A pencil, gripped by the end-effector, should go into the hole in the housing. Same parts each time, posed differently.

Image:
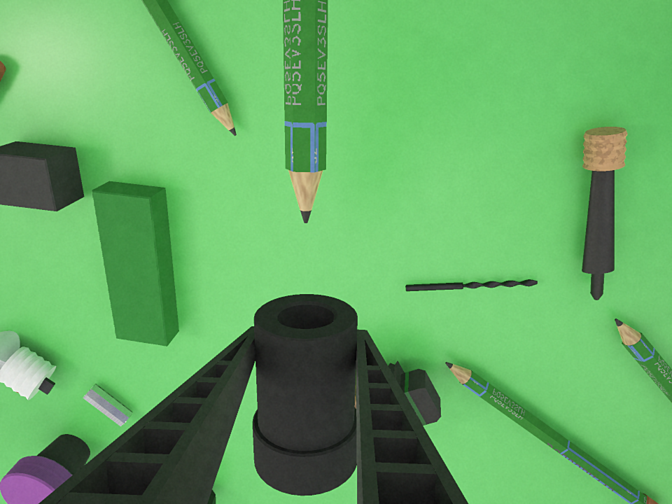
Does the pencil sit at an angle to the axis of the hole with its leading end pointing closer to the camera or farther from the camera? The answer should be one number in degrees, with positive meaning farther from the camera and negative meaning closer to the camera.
0
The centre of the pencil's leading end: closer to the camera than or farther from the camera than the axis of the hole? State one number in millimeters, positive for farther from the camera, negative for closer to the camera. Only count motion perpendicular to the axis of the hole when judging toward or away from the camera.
0.0
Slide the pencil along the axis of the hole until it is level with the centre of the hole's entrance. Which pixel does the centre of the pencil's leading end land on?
(306, 314)

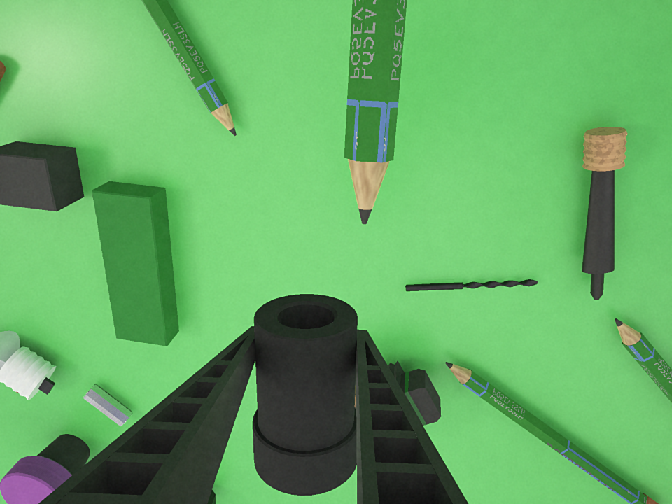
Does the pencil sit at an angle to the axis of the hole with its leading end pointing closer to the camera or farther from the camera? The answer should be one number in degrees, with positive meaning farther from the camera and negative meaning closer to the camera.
0
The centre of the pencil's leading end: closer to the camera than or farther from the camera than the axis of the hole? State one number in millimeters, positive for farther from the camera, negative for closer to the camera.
-18.8
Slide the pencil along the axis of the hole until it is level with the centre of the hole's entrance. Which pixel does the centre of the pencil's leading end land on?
(359, 353)

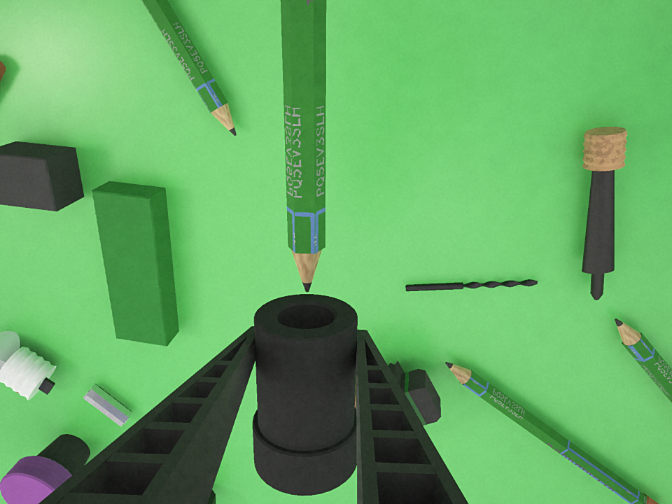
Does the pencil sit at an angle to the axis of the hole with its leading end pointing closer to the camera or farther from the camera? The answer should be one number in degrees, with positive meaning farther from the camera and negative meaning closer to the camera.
6
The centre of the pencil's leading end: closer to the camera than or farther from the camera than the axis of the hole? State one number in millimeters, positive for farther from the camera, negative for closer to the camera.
5.4
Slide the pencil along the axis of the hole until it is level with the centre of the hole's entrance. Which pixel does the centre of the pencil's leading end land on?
(307, 305)

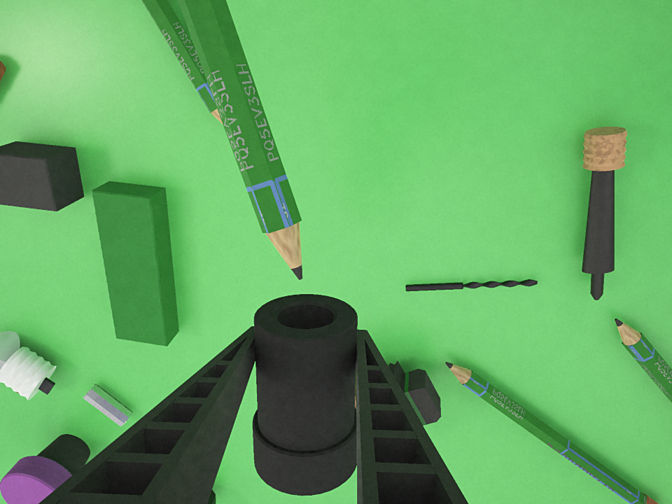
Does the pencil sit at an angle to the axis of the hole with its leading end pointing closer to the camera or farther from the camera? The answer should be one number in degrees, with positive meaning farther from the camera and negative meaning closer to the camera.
-8
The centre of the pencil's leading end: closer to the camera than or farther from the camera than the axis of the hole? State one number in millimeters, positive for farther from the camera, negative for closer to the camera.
-8.8
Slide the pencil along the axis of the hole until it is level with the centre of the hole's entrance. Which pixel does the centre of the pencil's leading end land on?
(301, 330)
